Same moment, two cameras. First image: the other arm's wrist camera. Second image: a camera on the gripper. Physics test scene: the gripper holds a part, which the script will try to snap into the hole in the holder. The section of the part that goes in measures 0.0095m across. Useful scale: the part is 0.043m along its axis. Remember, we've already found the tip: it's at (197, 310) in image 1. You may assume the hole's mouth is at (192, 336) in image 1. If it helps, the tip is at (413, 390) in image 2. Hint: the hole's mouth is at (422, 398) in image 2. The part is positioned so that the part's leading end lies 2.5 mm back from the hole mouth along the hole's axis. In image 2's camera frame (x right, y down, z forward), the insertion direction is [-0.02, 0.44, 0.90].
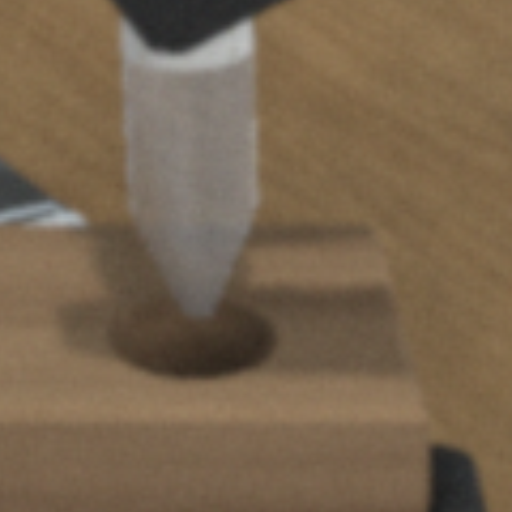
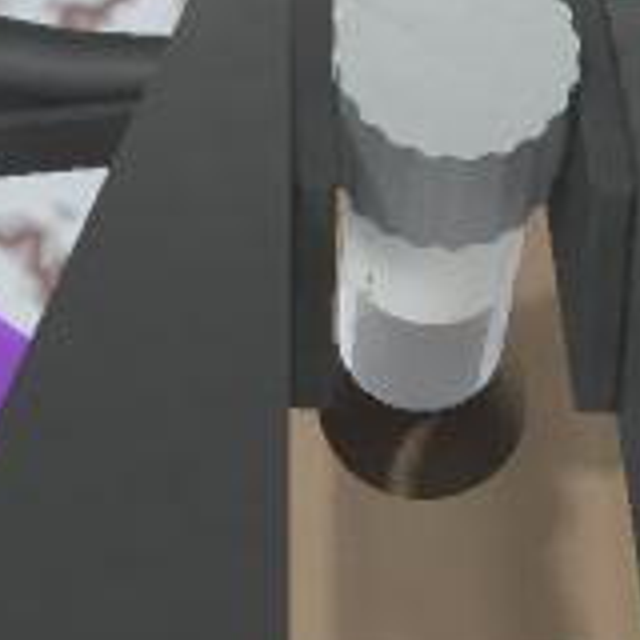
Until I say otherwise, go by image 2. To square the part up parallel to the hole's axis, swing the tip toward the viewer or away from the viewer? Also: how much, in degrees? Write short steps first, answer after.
If it were straight, the part would be seen about 20° from end-on
It's seen about 23° from end-on
Its back end leans 23 - 20 = 3° away from the viewer, so its tip points toward the viewer
Answer: 3 degrees away

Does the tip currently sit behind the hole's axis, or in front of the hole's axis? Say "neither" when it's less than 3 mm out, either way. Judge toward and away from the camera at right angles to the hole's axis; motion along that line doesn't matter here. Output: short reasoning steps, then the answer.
Image 2: tip at (413, 390), hole at (422, 398)
Image 1: tip at (197, 310), hole at (192, 336)
Let g be the gap along the axis, d the offset away from image 2's camera, and s the offset to the right in image 2
s ≈ -0.6 mm
In image 2 it looks 0.4 mm out along the axis: 0.34 g + 0.94 d = 0.4
In image 1 it looks 1.9 mm out along the axis: 0.88 g + 0.06 d + 0.47 s = 1.9
Solving: g = 2.5 mm, d = -0.5 mm
Answer: neither

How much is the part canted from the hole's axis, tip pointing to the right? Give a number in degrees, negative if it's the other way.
0
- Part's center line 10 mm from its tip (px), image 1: (193, 186)
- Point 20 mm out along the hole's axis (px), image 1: (193, 88)
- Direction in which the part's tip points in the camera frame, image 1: [0.04, 0.98, 0.19]
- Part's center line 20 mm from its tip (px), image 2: (431, 249)
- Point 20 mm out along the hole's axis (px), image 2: (437, 274)
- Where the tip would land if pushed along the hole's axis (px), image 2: (411, 404)
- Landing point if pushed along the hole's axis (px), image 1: (197, 341)

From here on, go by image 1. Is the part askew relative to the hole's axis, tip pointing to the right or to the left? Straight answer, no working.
Right

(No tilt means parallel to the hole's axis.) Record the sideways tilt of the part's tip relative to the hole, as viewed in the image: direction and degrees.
Right, 2°
